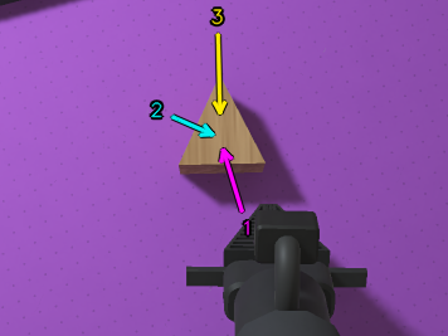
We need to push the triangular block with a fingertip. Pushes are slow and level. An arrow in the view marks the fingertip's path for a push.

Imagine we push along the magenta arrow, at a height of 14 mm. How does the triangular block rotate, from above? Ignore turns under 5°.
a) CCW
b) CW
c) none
c
